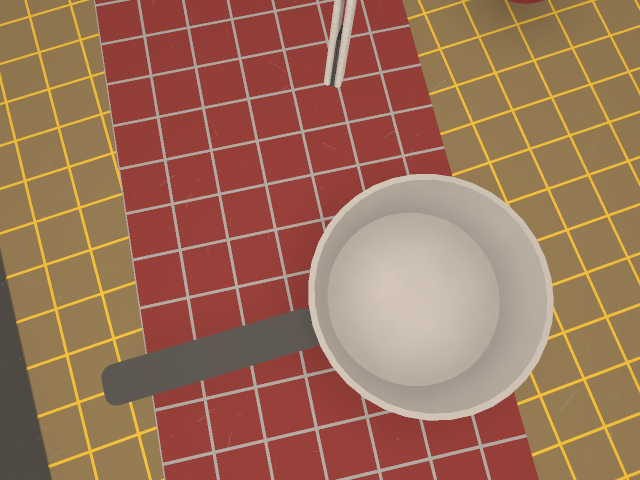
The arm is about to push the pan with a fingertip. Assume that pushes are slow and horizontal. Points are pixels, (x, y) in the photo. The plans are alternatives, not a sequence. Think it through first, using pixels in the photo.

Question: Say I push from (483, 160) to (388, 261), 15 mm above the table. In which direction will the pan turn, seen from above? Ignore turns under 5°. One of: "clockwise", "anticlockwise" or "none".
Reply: Center of mass: (405, 298)
Looking along the push, its line passes 23 mm right of the center of mass.
Pushing on the right turns it counterclockwise.
Answer: anticlockwise

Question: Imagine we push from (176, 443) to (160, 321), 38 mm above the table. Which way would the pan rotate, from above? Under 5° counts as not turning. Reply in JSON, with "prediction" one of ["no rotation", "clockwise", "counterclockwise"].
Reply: Center of mass: (405, 298)
Looking along the push, its line passes 143 mm left of the center of mass.
Pushing on the left turns it clockwise.
Answer: {"prediction": "clockwise"}

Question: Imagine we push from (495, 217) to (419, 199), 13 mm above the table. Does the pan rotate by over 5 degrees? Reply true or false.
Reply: Center of mass: (405, 298)
Looking along the push, its line passes 66 mm right of the center of mass.
Pushing on the right turns it counterclockwise.
Answer: true
